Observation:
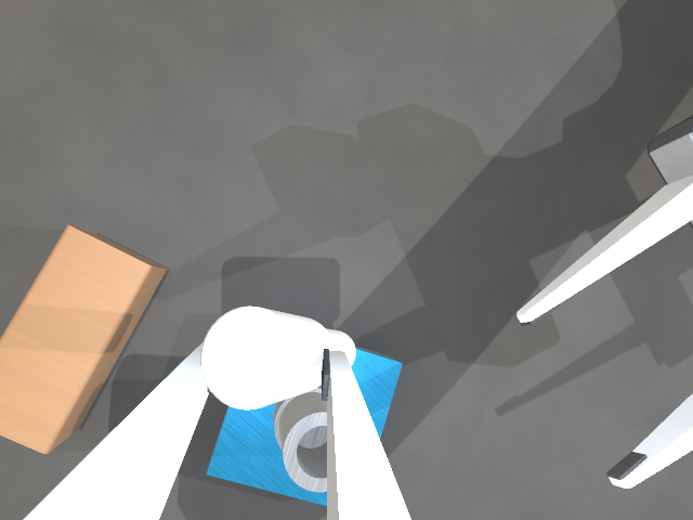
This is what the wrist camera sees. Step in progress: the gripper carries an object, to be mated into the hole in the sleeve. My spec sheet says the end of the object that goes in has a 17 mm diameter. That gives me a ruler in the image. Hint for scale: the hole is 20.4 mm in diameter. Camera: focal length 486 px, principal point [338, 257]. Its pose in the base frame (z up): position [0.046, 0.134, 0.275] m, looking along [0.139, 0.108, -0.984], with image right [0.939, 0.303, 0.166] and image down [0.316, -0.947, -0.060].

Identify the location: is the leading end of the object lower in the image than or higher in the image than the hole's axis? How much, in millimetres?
Higher, 39 mm

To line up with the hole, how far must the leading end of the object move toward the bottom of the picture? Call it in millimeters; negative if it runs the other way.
+39

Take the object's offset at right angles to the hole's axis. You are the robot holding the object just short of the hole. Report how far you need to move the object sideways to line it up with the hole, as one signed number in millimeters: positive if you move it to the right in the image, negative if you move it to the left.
-5 mm

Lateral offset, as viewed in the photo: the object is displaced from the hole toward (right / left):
Right

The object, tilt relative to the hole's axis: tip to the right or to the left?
Right

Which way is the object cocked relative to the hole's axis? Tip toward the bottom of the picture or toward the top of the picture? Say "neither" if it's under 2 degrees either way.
Down

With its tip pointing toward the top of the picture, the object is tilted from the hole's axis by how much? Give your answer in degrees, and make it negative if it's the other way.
-7

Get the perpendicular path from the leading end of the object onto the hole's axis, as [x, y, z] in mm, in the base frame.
[7.8, -38.8, 0.0]

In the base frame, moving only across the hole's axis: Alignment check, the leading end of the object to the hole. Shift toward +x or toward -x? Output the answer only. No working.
+x

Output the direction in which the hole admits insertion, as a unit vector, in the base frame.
[0.00, 0.00, -1.00]

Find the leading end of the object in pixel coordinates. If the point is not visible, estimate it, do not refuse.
[335, 352]

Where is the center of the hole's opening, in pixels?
[322, 451]

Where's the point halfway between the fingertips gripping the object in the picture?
[274, 356]

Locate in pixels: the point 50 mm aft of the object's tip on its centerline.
[299, 354]

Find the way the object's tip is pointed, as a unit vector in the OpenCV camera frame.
[0.20, 0.18, 0.96]

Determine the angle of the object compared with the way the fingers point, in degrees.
28 degrees

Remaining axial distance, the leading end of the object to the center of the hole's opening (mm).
4 mm

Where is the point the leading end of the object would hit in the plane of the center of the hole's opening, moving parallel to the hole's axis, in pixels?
[333, 351]
